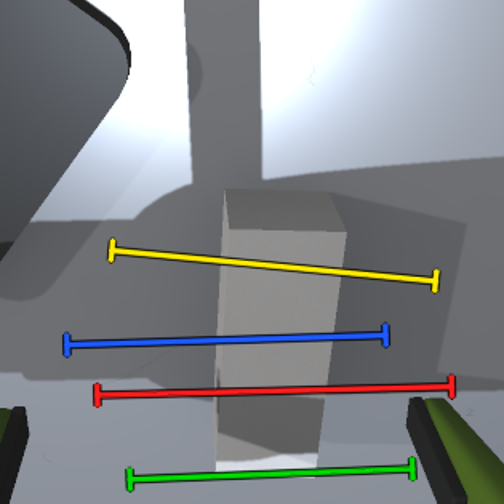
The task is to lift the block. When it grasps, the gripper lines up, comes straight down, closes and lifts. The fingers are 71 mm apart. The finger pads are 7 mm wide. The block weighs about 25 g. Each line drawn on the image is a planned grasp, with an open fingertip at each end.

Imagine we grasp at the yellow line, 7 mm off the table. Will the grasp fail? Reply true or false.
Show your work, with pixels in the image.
Open fingertips: [111, 250] and [435, 281]
Way in: clear.
The fingers overlap it by 12 mm from their tips.
Width at the pads: 22 mm
Once gripped, the pads press on it head-on.
Weight: about 25 g
Center of mass: [270, 336], 17 mm horizontally from the middle of where it's gripped
The pads can hold that.
Answer: false
